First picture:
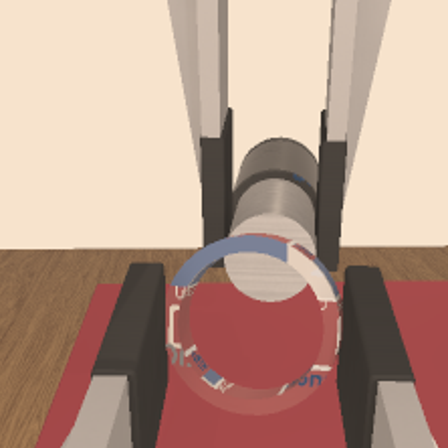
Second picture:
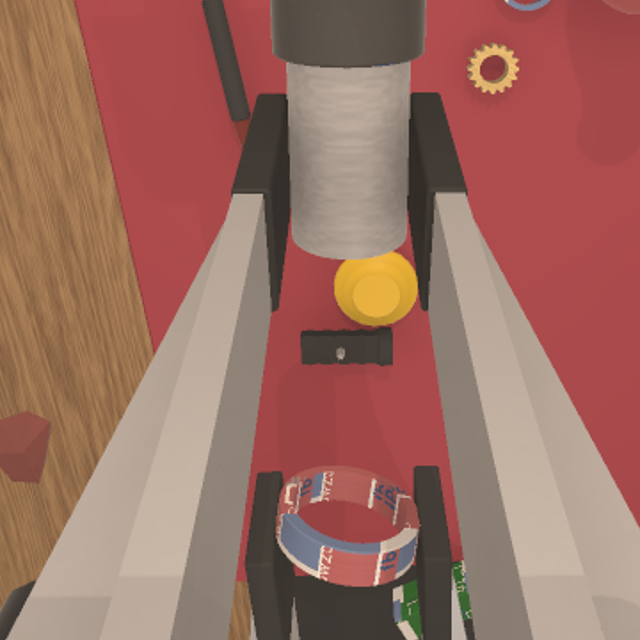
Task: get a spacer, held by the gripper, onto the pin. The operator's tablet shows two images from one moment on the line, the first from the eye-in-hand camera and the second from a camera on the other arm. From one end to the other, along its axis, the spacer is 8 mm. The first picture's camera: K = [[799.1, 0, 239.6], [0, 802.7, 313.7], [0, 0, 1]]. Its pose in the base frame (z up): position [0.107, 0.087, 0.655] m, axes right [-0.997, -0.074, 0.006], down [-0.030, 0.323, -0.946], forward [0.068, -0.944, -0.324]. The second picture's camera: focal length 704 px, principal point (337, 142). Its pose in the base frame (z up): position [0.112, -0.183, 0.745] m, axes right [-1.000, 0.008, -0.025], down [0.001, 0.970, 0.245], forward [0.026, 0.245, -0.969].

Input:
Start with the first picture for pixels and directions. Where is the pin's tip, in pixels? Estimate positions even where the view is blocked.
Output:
(269, 258)
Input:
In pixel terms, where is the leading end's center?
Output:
(257, 319)
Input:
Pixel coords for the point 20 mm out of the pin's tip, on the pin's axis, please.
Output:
(266, 284)
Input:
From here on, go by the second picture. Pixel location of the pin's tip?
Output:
(349, 232)
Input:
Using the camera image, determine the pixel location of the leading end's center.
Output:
(350, 504)
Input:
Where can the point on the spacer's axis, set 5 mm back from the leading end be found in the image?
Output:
(347, 524)
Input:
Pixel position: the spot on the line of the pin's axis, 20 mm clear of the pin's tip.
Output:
(349, 311)
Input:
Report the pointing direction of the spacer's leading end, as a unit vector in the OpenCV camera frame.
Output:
[0.14, -0.99, -0.09]
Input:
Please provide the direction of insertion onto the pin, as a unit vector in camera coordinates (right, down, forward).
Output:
[-0.01, -0.95, -0.31]
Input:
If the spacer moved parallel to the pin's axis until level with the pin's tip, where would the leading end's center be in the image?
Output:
(348, 254)
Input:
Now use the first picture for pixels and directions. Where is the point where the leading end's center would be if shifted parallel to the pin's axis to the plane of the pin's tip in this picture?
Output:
(270, 222)
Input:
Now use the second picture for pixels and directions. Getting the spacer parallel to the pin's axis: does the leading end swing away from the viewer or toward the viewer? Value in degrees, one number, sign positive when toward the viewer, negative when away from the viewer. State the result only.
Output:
13
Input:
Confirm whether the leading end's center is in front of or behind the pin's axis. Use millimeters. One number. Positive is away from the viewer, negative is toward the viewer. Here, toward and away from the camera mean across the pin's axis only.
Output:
-10.2
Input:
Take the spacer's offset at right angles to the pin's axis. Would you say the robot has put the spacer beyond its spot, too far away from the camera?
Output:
No
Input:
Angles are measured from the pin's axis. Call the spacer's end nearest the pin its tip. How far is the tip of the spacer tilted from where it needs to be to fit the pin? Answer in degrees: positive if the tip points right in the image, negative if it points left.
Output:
+9°
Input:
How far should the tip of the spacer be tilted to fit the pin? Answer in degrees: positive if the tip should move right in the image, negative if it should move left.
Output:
-9°
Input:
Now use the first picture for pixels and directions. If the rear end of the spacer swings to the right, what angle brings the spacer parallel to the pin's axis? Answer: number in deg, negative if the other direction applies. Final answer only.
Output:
10
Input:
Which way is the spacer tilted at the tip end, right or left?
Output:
Right
